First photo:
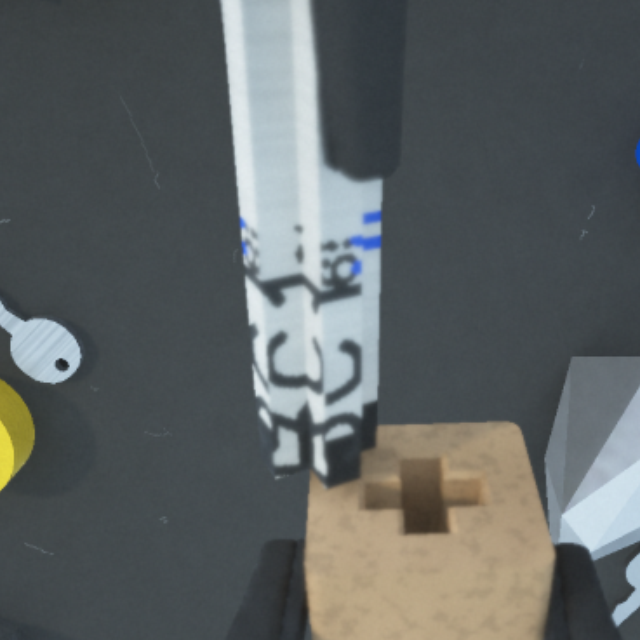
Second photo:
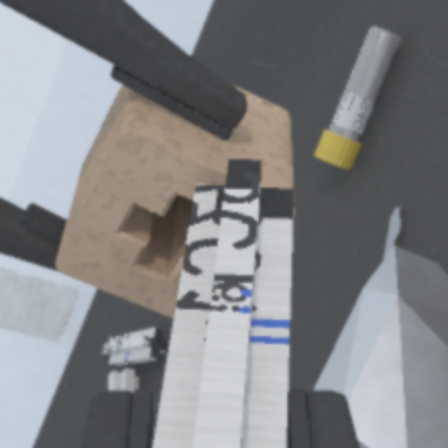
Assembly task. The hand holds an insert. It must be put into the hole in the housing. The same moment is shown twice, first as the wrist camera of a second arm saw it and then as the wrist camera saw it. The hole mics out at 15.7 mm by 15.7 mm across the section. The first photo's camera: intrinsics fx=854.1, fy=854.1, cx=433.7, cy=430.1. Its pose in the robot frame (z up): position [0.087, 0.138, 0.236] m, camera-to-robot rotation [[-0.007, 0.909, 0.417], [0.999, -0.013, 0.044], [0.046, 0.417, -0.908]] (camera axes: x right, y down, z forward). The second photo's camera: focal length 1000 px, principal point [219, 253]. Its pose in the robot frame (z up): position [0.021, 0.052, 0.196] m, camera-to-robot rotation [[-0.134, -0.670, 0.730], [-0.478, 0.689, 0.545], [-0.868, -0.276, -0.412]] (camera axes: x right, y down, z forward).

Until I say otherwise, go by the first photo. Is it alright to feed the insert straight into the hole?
Not yet. Swing the insert's tail end 2 degrees left, pivoting on its tip. Roll it 27 degrees clockwise, as seen from its tail end. Shift the insert 14 mm right and 6 mm closer to the camera. Then guide it straight in.

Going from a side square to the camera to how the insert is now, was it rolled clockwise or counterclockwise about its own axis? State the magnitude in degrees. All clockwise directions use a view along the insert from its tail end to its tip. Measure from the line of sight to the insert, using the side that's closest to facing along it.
counterclockwise, 24 degrees

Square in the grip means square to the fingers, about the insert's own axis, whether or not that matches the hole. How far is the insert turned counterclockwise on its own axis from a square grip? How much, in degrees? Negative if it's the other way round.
0
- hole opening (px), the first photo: [423, 489]
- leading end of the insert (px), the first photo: [319, 455]
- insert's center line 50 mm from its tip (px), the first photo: [307, 67]
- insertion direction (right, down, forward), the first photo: [-0.02, 0.81, 0.58]
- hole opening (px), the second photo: [172, 239]
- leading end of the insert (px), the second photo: [244, 197]
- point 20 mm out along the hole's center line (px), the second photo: [162, 321]
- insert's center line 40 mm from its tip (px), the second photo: [226, 387]
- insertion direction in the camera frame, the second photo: [0.03, -0.61, 0.80]
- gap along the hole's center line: 2 mm
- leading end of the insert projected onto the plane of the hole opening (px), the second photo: [244, 191]
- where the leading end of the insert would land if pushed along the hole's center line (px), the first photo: [320, 465]
